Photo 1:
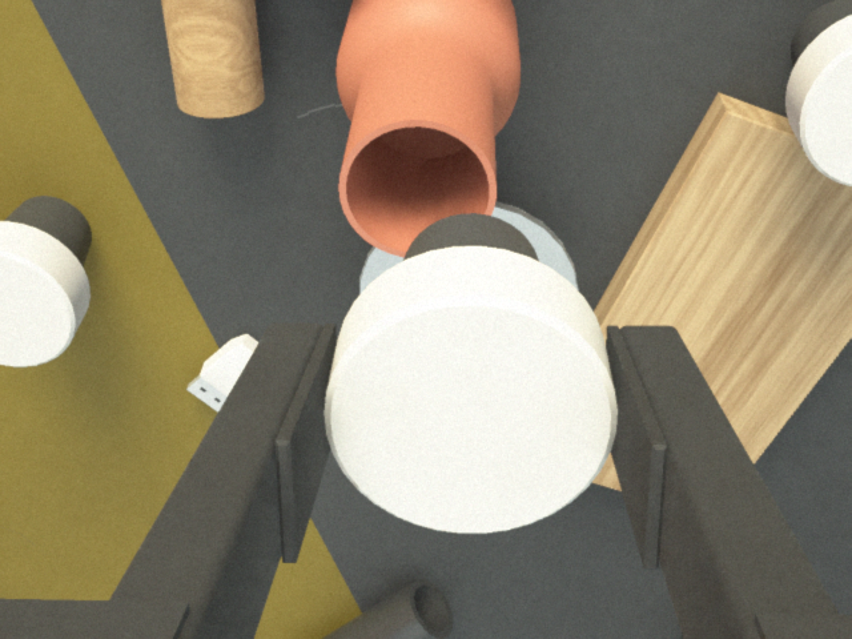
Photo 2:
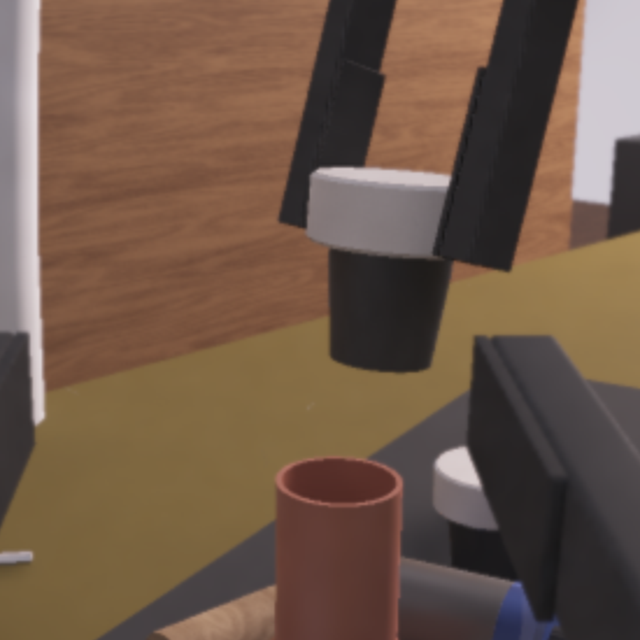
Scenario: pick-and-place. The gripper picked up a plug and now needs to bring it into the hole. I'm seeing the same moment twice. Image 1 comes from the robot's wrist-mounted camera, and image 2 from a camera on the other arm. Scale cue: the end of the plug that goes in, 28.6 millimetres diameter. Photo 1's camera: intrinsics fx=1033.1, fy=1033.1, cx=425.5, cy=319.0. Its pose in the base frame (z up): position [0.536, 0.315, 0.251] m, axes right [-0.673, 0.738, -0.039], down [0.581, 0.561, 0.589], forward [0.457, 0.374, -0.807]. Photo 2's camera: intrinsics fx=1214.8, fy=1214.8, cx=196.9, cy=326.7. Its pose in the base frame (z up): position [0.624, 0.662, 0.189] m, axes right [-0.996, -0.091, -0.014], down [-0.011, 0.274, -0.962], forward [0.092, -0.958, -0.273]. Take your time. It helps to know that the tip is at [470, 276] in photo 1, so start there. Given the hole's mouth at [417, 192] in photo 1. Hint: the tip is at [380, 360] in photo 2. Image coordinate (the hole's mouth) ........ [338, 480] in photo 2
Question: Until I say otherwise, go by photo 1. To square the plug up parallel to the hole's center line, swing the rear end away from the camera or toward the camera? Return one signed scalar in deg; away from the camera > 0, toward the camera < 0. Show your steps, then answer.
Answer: Tip at [470, 276]
30 mm back along its center line: [470, 372]
If it were straight, that would be at [470, 388]
The difference has a component of 15.7 px toward the camera
At about 5.22 px/mm, that's 15.7 / 5.22 = 3.0 mm
Its rear end leans asin(3.0 / 30) = 6° that way, so its tip points away from the camera
Answer: 6
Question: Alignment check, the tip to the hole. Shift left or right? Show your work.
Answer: Tip at [470, 276], hole at [417, 192]
Gap along the axis ≈ 33.7 mm
Pushed straight in, it lands at [471, 182]
Its miss has a component of 53.4 px right
Scale that way ≈ 5.01 px/mm
Offset = 53.4 / 5.01 = 10.7 mm
Answer: Left
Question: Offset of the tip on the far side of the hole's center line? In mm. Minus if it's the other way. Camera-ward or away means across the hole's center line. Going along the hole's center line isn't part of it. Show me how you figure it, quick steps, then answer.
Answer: Photo 1: tip at [470, 276], hole at [417, 192]
Photo 2: tip at [380, 360], hole at [338, 480]
Let g be the gap along the axis, d the offset away from photo 1's camera, and s the offset to the right in photo 1
s ≈ 10.7 mm
In photo 1 it looks 13.5 mm out along the axis: 0.49 g + 0.87 d - 0.05 s = 13.5
In photo 2 it looks 28.7 mm out along the axis: 0.92 g - 0.26 d - 0.29 s = 28.7
Solving: g = 33.8 mm, d = -2.9 mm
Answer: -2.9
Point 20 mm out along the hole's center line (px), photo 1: [412, 245]
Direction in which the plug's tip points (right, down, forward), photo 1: [0.04, -0.50, 0.86]
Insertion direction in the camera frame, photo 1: [0.04, -0.59, 0.81]
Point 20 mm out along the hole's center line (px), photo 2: [340, 405]
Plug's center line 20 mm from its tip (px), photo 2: [388, 277]
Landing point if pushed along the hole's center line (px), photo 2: [376, 491]
